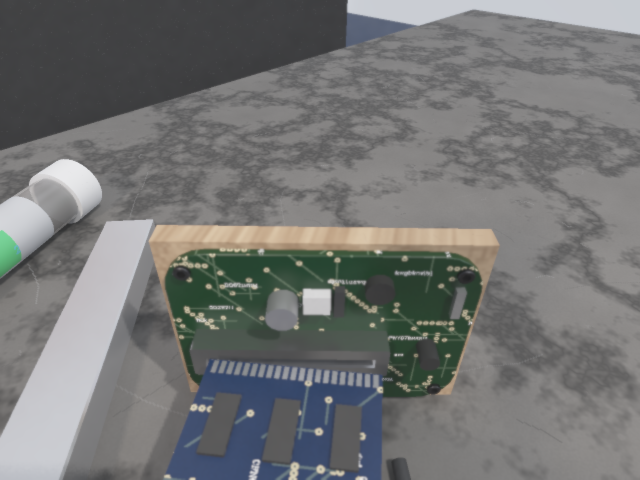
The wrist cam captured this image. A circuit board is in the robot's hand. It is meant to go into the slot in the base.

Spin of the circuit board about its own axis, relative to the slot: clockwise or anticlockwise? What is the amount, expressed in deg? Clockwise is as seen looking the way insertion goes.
1° anticlockwise

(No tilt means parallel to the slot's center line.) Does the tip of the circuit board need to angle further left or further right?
Further left

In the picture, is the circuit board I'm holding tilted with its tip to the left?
No

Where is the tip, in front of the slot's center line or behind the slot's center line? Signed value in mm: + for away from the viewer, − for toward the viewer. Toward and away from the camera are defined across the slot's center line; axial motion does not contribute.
-6

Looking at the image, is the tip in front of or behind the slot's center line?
in front

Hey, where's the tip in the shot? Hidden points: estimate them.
(294, 368)

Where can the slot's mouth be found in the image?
(290, 363)

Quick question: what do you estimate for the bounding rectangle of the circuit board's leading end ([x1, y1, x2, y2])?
[211, 358, 381, 378]

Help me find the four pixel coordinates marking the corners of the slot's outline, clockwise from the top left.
(207, 359), (373, 361), (372, 366), (208, 365)

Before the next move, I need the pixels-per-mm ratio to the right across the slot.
3.7

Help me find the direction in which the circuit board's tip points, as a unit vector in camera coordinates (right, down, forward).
[0.12, -0.60, 0.79]

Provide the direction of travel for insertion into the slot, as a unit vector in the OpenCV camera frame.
[0.00, -0.61, 0.79]

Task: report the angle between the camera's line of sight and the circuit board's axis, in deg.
54

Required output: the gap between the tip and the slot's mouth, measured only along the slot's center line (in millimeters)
6

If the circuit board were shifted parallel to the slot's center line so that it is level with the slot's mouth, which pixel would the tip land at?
(295, 350)

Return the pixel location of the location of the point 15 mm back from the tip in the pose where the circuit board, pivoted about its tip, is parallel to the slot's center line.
(291, 424)
